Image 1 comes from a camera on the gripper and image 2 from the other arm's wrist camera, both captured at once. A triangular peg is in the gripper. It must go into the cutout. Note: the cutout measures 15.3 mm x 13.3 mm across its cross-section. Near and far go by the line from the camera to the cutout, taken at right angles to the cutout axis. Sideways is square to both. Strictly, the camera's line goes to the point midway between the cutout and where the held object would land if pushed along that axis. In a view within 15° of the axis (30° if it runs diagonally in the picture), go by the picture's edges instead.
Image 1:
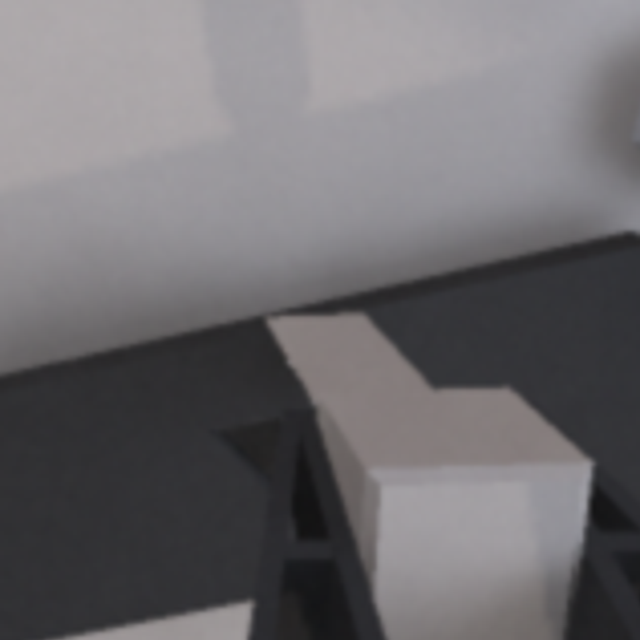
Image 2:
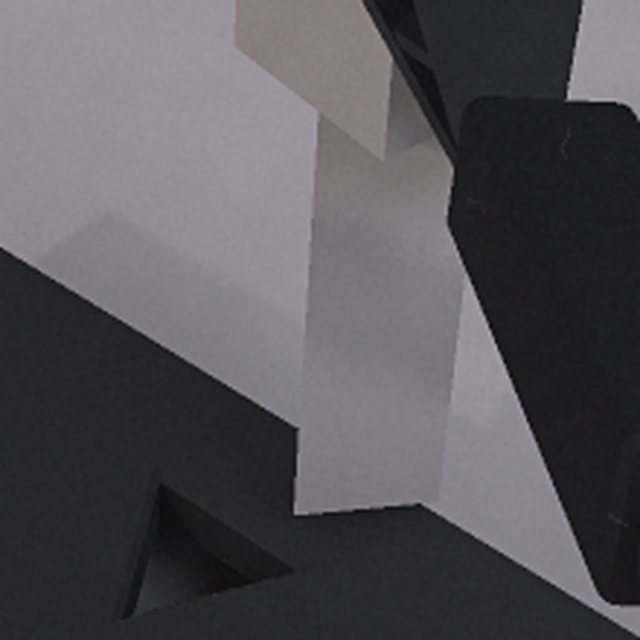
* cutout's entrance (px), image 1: (281, 450)
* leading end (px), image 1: (312, 342)
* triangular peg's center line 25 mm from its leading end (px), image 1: (357, 406)
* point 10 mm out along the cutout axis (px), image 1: (294, 479)
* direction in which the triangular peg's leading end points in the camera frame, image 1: [0.03, -0.34, 0.94]
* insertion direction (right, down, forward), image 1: [0.03, -0.35, 0.94]
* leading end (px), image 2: (358, 479)
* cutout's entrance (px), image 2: (193, 550)
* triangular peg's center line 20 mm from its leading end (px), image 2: (373, 307)
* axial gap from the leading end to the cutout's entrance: 1.4 mm
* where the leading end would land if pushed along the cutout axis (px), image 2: (357, 490)
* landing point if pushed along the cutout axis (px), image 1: (310, 339)
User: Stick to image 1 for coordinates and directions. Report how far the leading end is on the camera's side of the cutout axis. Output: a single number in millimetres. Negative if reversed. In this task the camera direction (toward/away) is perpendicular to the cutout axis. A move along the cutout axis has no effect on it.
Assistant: 11.9
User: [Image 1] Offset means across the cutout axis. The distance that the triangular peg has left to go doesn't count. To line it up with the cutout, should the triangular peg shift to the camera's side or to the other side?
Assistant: the other side
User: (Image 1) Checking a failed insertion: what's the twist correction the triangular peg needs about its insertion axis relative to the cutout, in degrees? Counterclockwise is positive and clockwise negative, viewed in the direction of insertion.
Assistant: 12°
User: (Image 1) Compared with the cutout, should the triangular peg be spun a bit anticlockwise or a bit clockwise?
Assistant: anticlockwise
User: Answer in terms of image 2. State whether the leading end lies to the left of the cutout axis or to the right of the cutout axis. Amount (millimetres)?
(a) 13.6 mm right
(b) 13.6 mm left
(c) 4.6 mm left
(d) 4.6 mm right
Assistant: a
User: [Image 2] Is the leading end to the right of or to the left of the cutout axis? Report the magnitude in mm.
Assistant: 13.6 mm right
